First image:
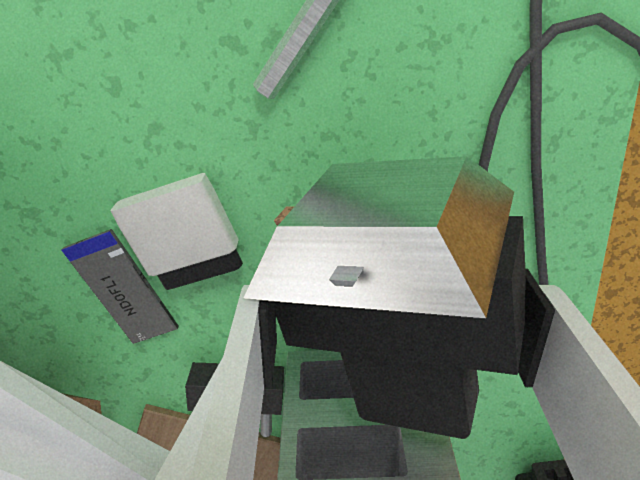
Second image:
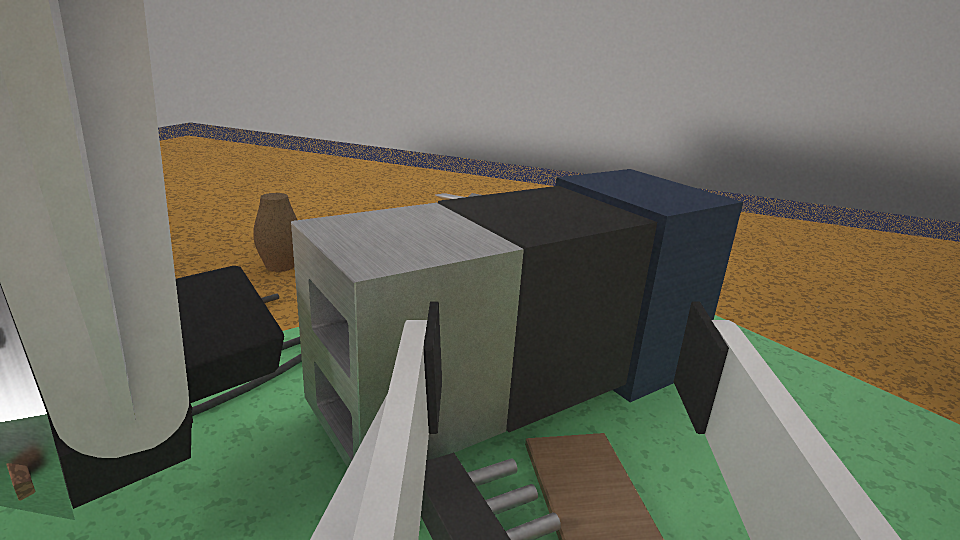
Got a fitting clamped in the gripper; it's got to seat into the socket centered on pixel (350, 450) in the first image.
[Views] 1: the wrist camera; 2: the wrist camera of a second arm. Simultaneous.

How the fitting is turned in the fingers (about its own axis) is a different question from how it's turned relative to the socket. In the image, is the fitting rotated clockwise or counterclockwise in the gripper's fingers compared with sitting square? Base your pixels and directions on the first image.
clockwise
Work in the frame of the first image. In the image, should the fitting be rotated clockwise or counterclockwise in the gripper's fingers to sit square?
counterclockwise
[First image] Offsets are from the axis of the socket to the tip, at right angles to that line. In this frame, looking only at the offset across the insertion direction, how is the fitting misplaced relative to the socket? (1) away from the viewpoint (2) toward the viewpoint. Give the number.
1
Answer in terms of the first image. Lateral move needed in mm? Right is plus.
-20.0 mm
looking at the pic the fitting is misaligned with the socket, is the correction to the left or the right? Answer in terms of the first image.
to the left
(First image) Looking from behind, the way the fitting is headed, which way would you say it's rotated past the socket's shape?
Clockwise.
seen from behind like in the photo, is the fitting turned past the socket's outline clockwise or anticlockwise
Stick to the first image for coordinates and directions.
clockwise
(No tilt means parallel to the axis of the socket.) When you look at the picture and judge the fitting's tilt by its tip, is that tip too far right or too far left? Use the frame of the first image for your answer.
The tip is too far right.
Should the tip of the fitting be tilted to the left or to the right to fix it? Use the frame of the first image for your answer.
The tip should be tilted to the left.
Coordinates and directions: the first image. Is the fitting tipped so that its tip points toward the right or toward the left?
Its tip points toward the right.
